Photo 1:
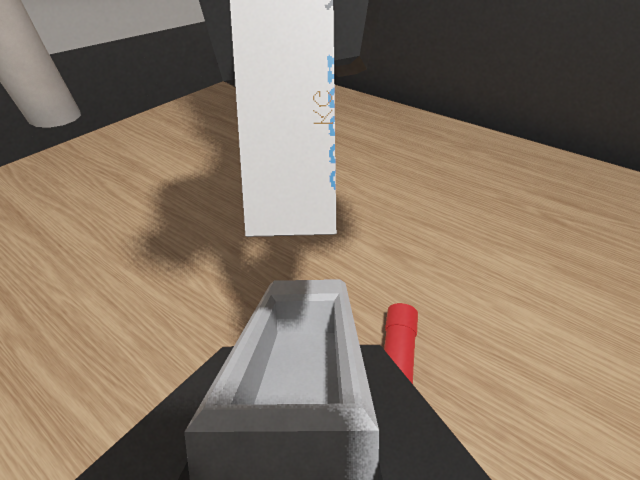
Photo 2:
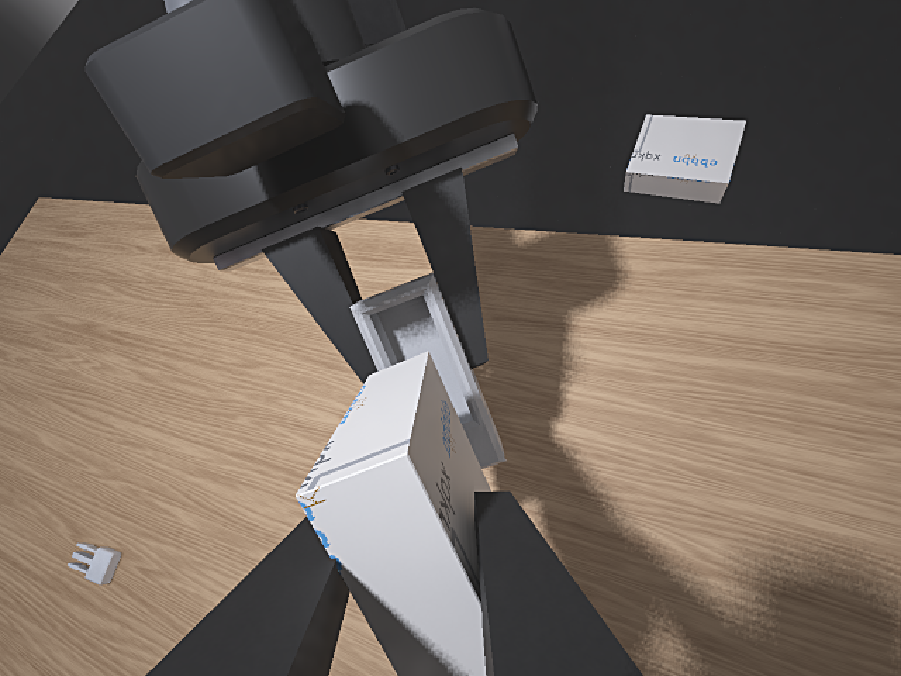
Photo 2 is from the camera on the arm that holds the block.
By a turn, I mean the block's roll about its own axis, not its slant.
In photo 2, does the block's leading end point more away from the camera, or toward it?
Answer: Away

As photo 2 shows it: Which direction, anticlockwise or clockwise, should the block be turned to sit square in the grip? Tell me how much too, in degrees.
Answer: Clockwise, 22°
